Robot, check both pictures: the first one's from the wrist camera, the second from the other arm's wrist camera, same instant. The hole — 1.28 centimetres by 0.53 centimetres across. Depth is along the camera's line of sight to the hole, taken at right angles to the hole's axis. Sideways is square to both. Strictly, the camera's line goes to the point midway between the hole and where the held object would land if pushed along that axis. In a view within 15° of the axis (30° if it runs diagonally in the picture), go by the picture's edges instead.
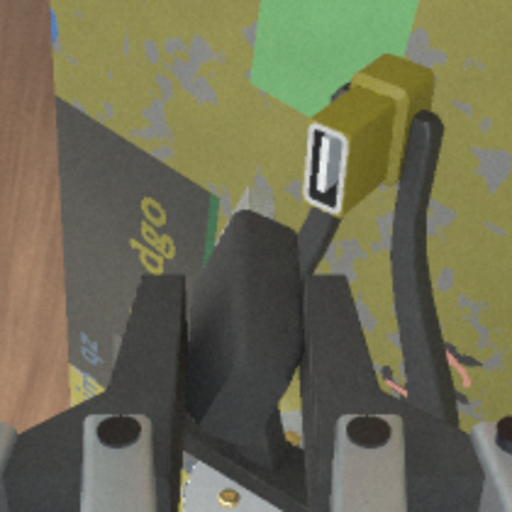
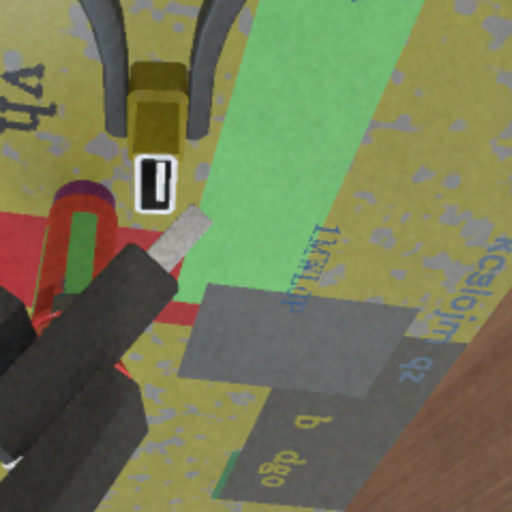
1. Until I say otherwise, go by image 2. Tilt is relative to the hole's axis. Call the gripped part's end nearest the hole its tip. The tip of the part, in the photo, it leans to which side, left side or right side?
right
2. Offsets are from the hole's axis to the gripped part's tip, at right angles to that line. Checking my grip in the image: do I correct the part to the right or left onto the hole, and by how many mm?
Left, 5.9 mm
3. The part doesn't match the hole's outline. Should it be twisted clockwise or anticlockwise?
anticlockwise
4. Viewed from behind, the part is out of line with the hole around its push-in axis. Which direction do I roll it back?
Counterclockwise
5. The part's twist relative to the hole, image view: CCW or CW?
CW
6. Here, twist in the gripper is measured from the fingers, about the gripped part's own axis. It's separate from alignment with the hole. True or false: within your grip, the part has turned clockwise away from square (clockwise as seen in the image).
True
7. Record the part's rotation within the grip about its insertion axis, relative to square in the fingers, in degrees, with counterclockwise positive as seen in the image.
-26.4°
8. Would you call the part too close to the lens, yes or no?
Yes
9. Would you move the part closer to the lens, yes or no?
No
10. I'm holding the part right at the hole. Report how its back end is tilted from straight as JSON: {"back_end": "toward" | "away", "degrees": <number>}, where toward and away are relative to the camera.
{"back_end": "away", "degrees": 7.4}
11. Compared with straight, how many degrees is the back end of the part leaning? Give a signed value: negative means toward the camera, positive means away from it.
+7.4°
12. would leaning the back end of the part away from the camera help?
no
